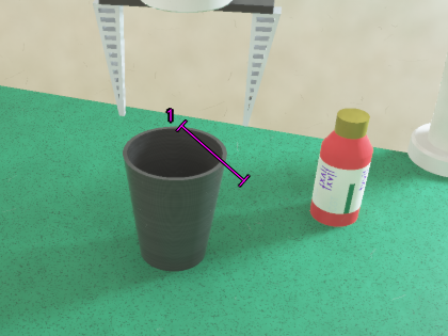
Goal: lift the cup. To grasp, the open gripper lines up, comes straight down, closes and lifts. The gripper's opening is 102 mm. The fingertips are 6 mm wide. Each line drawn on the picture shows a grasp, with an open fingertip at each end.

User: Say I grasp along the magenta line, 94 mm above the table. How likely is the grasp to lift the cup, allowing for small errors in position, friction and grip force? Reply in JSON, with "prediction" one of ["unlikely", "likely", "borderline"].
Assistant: {"prediction": "unlikely"}
